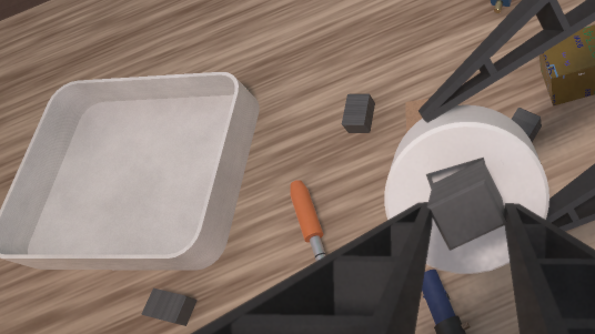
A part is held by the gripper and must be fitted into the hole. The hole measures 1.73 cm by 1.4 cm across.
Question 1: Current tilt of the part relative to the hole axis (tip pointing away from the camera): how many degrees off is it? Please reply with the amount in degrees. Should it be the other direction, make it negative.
+8
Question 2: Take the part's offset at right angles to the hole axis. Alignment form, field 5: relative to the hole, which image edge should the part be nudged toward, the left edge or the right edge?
Left edge
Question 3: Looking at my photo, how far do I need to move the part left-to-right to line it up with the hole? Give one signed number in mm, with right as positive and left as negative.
-1.6 mm
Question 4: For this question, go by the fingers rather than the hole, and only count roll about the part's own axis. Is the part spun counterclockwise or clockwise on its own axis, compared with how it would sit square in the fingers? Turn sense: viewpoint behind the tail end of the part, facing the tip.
Counterclockwise
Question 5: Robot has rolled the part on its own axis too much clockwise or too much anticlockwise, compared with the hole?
anticlockwise
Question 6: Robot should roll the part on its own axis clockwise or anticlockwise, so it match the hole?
clockwise
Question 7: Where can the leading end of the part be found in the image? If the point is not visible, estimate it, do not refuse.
[467, 190]
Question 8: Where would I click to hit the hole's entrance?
[461, 187]
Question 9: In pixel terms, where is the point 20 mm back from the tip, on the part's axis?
[467, 211]
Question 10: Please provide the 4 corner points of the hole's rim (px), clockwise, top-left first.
[425, 174], [483, 157], [497, 200], [440, 216]
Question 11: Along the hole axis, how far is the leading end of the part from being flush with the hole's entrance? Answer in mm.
3.1 mm
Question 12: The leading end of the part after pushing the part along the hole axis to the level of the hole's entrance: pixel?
[467, 185]
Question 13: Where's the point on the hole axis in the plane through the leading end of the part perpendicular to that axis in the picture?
[461, 191]
